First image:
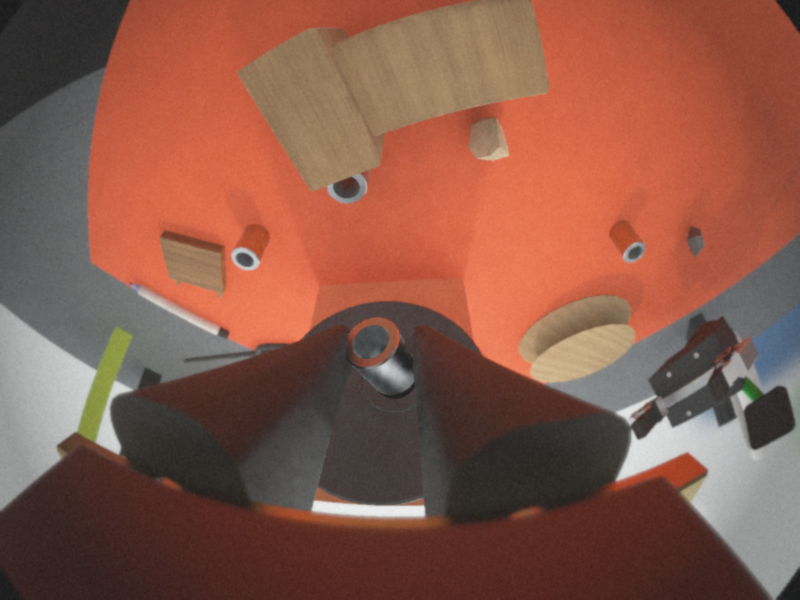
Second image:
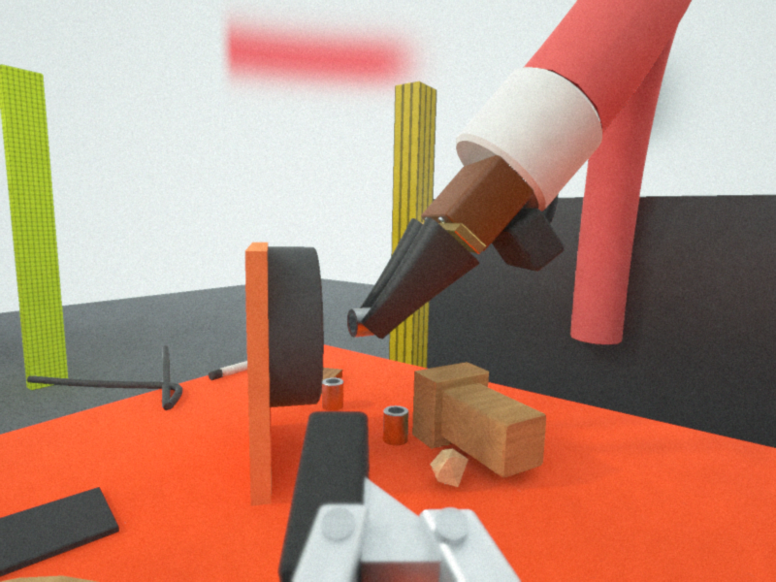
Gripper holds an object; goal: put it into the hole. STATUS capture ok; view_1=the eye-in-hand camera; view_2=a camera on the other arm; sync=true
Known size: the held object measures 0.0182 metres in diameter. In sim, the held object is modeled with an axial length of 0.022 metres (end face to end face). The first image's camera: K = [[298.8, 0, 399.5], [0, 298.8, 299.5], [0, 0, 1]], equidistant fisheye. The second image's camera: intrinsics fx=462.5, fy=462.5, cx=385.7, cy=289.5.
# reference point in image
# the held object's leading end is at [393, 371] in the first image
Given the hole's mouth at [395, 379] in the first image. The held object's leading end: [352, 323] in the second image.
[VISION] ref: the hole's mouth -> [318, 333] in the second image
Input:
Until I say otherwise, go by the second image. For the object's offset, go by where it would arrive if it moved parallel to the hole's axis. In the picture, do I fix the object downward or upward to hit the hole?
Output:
Fix it downward in the picture.
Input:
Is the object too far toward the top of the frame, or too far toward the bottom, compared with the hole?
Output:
Too far toward the top
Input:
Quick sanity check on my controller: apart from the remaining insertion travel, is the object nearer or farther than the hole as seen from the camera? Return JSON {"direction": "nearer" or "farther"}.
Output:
{"direction": "nearer"}
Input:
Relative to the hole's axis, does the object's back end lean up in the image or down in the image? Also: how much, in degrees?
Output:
Up, 3 deg
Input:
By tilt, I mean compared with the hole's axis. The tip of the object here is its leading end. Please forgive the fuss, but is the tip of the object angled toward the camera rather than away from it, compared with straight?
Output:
Yes
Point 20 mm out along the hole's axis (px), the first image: [390, 358]
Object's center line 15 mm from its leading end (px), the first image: [378, 352]
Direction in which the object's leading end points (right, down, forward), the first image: [0.30, 0.60, 0.74]
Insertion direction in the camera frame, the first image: [0.08, 0.62, 0.78]
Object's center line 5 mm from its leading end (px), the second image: [359, 322]
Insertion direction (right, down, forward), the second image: [-0.97, 0.01, -0.24]
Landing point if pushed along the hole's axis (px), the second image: [319, 324]
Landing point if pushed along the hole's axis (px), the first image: [398, 392]
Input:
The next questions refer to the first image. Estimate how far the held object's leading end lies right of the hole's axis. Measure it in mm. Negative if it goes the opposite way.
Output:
0.0
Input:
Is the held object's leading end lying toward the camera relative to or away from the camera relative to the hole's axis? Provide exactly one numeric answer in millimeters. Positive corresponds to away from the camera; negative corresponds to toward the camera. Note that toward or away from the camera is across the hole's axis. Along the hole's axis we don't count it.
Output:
-6.3
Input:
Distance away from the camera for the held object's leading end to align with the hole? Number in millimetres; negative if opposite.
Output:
+6.3
